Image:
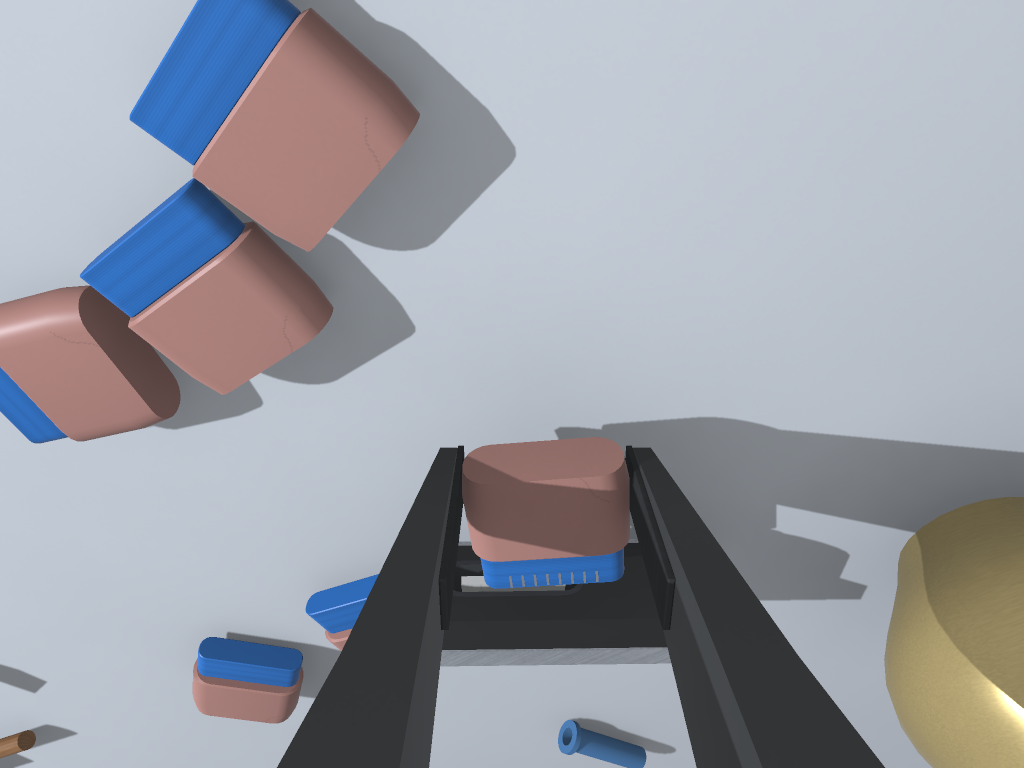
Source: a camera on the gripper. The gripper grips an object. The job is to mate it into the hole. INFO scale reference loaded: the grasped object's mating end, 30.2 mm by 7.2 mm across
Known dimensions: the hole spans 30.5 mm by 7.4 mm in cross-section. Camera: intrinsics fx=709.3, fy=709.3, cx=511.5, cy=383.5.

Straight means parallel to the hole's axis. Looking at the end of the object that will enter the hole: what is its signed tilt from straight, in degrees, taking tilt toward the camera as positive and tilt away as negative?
5°
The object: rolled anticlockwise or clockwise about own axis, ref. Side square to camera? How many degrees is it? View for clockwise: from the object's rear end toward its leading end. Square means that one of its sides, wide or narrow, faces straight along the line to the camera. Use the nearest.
2 degrees clockwise
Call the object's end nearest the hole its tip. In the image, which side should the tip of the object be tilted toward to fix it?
Left
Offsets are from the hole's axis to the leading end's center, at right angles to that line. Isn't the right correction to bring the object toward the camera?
No
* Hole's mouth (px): (513,577)
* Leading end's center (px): (553,572)
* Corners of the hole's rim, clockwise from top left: (449,565), (577,563), (579,590), (447,592)
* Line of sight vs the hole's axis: 35 degrees
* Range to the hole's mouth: 17.1 cm
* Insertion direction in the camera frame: [0.03, 0.76, 0.65]
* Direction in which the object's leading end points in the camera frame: [0.10, 0.82, 0.57]
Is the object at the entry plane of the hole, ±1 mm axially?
No
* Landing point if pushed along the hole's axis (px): (553,599)
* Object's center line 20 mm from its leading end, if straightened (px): (555,512)
